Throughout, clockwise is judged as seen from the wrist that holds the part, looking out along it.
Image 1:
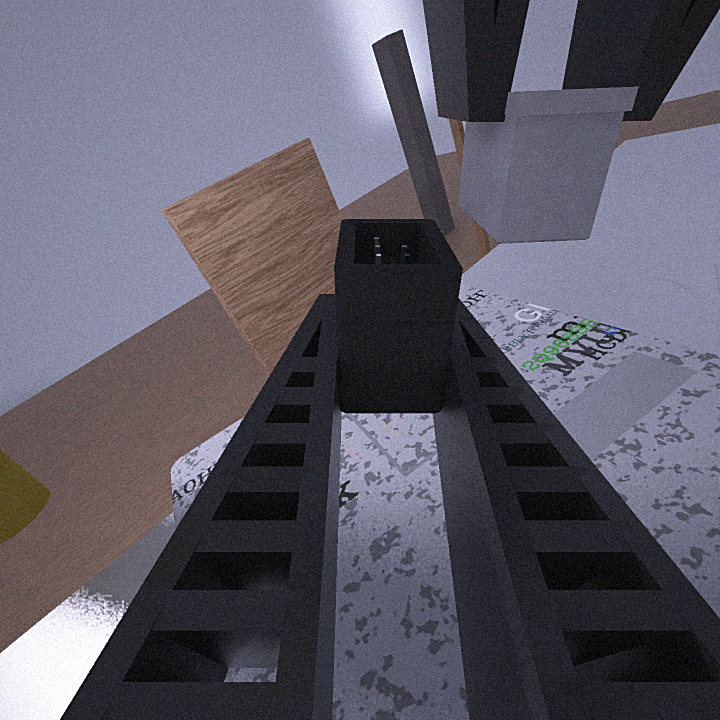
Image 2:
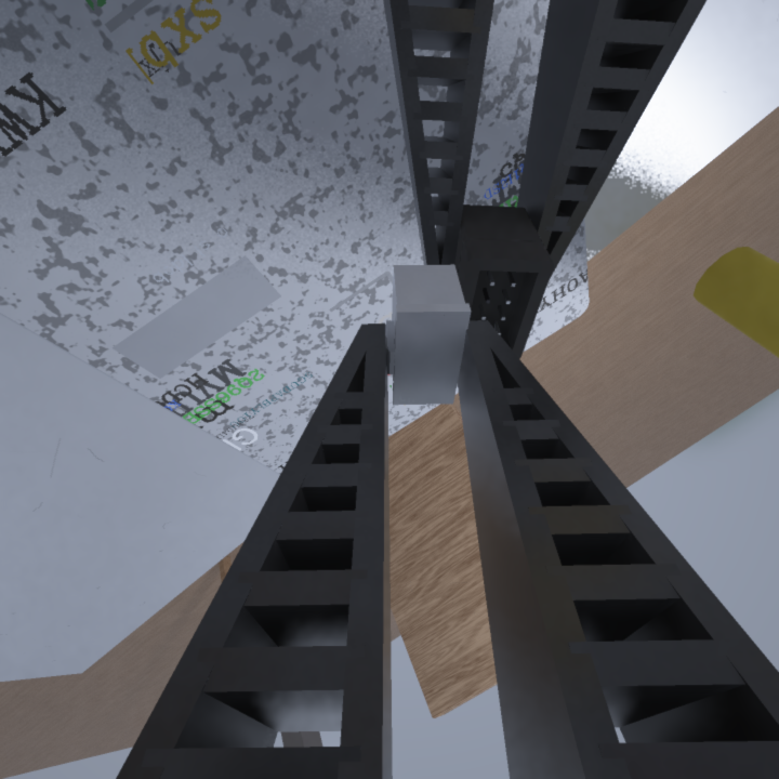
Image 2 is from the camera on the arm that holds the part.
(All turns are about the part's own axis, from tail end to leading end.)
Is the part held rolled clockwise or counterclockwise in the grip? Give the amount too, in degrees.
Clockwise, 3°
